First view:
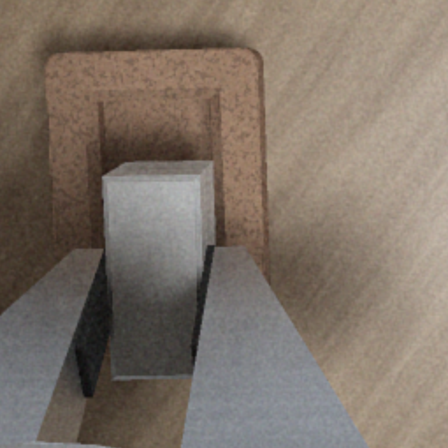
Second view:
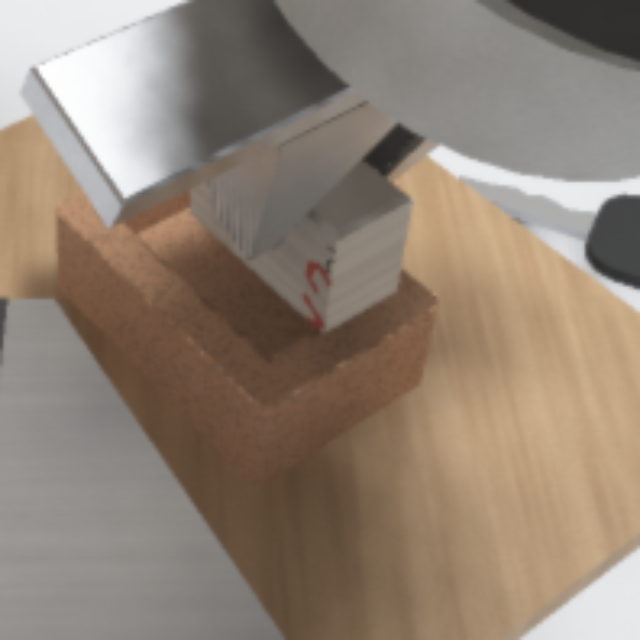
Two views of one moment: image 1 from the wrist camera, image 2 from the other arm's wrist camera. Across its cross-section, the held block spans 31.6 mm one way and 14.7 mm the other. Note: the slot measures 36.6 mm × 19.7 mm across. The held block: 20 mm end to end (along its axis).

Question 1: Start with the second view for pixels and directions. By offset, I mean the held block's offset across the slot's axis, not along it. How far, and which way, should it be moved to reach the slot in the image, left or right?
8 mm left
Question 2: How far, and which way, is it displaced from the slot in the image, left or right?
8 mm right
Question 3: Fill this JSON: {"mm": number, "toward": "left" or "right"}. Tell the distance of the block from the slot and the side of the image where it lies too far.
{"mm": 8, "toward": "right"}
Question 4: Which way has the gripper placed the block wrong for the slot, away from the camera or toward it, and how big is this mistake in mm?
Toward the camera, 3 mm.
